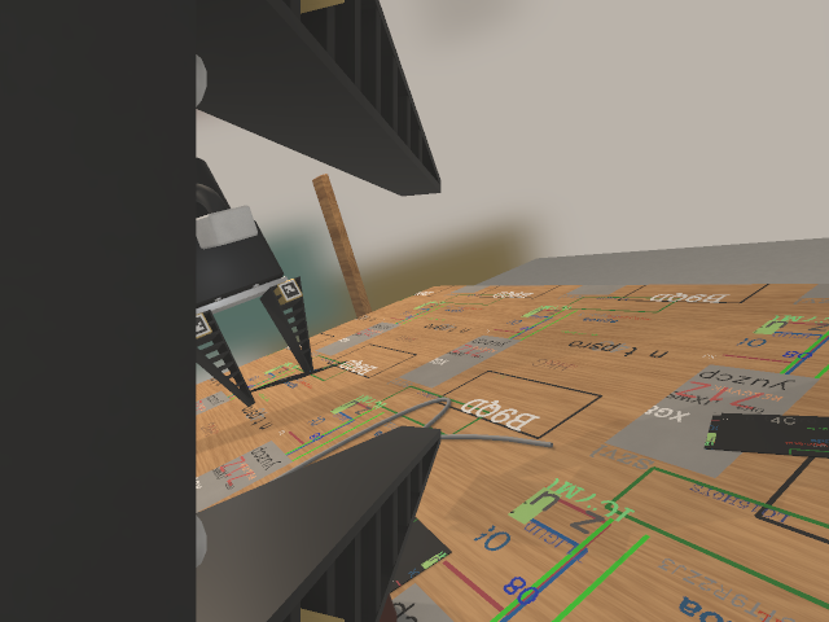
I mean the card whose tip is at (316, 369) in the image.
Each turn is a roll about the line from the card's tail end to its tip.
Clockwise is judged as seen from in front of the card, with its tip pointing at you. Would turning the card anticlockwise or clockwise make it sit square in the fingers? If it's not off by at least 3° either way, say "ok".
anticlockwise
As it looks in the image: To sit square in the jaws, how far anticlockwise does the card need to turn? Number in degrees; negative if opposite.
11
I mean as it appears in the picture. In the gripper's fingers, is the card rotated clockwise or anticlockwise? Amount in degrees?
11° clockwise
